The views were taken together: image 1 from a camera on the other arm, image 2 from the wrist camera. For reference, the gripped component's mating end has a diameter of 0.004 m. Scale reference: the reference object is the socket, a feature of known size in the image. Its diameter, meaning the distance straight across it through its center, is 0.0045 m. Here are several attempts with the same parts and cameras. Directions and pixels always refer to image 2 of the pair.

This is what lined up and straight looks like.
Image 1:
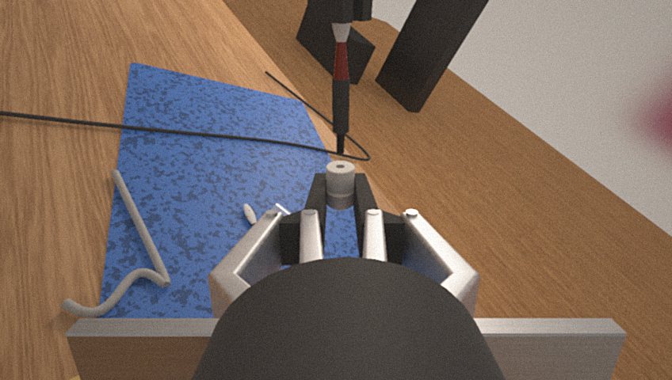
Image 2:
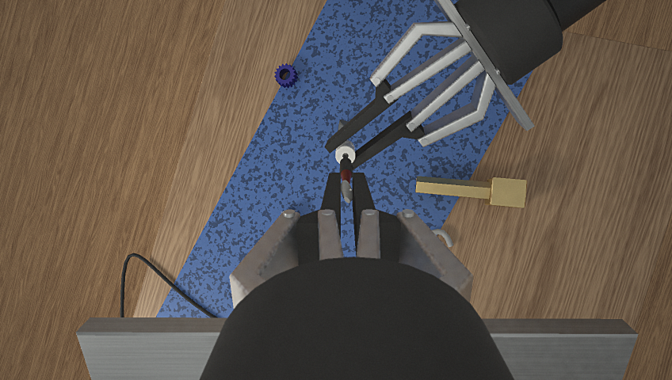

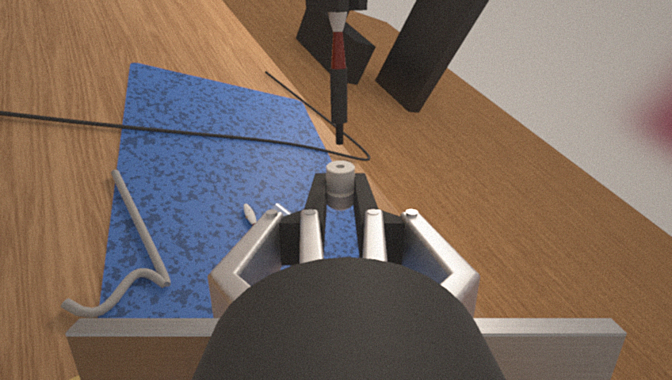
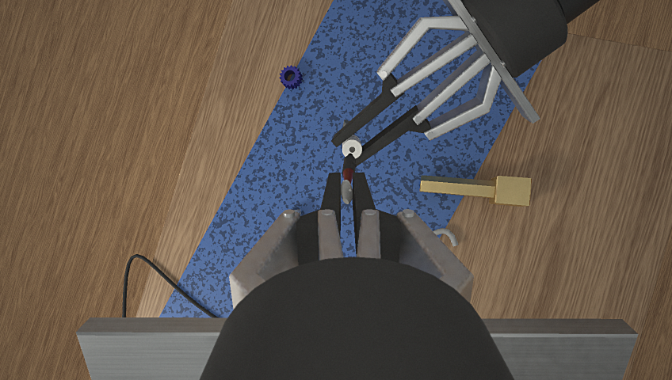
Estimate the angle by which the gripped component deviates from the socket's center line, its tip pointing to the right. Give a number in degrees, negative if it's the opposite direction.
3
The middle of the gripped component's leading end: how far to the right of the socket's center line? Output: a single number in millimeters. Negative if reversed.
-2
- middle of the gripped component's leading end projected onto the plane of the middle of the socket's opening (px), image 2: (349, 152)

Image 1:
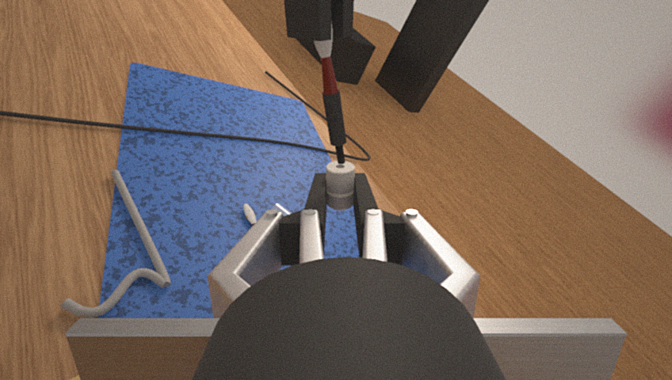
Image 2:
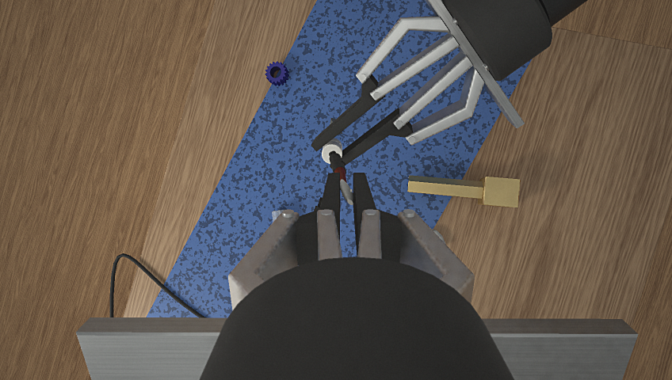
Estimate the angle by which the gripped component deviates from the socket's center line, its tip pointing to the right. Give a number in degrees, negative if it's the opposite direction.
-8
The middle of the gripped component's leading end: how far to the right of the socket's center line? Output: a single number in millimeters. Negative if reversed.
1
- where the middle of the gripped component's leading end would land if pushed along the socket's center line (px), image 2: (333, 152)

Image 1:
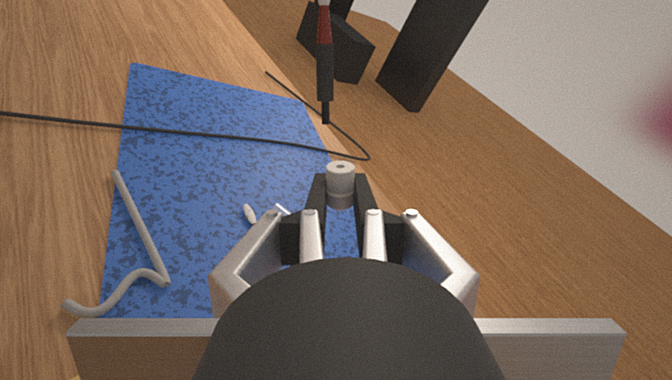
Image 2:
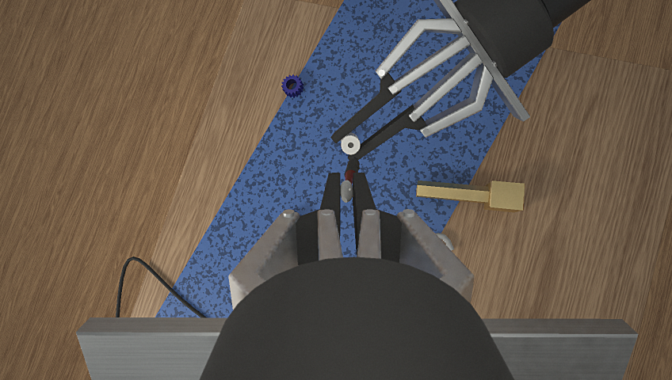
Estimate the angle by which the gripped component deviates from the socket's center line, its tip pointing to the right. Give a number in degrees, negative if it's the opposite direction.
6
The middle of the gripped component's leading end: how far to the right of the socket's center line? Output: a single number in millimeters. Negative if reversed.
2
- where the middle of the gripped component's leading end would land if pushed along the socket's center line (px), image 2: (353, 154)

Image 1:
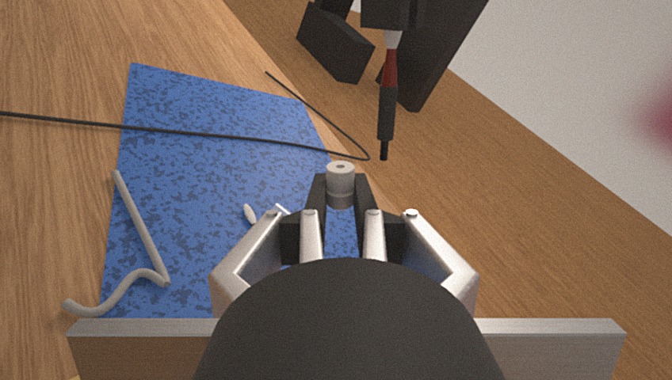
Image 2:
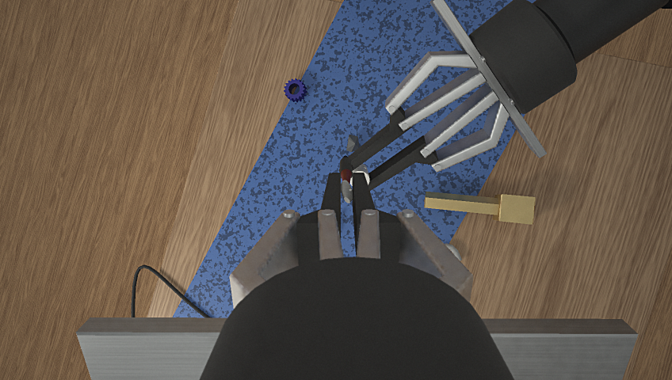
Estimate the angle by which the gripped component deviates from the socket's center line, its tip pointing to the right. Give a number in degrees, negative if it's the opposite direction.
0
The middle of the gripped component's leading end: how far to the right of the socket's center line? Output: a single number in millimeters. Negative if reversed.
-9
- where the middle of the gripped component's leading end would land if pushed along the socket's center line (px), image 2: (345, 156)

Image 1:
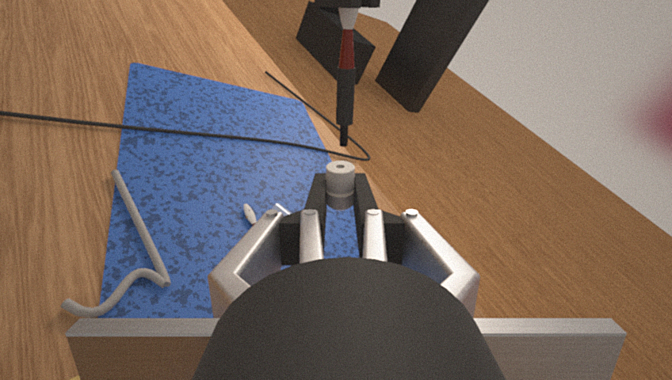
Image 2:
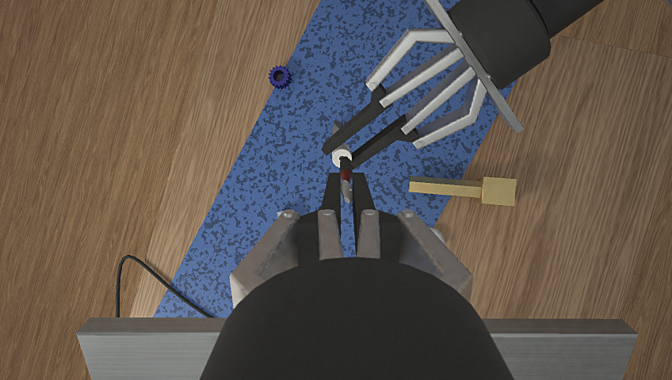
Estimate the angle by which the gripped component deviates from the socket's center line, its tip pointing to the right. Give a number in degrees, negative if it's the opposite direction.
2
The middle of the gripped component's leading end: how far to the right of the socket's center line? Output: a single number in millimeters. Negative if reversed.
3
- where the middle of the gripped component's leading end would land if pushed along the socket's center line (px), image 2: (344, 153)
